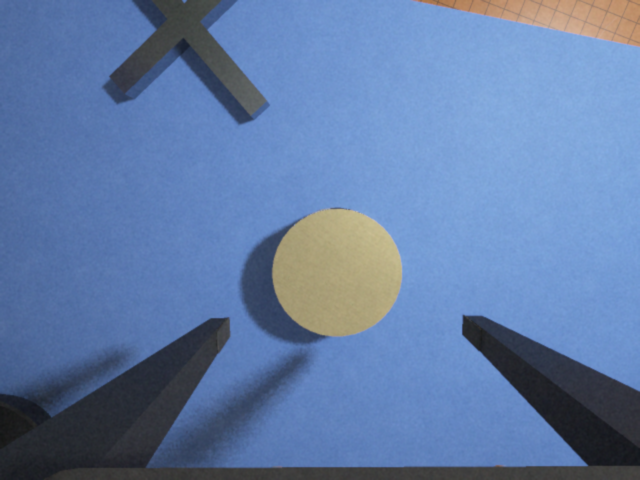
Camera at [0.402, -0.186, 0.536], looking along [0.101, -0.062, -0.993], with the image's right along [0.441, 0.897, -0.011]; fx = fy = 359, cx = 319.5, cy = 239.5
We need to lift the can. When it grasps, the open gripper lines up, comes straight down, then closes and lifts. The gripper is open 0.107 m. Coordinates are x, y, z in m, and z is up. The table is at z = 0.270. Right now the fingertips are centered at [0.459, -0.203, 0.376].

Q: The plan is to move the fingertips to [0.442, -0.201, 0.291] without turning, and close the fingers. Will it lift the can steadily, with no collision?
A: Yes

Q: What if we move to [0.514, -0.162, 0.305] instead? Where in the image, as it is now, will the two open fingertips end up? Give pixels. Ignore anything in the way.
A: [350, 334] and [511, 332]

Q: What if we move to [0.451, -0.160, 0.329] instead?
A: [309, 253] and [494, 251]

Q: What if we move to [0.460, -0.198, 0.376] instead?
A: [240, 322] and [472, 320]

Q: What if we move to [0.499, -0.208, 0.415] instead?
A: [240, 465] and [534, 464]

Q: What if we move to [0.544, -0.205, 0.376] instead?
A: [307, 479] and [528, 478]

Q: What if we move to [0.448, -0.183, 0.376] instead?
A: [256, 285] and [492, 283]

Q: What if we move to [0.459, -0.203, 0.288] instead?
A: [262, 282] and [414, 280]

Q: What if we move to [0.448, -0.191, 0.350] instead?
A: [253, 280] and [456, 278]
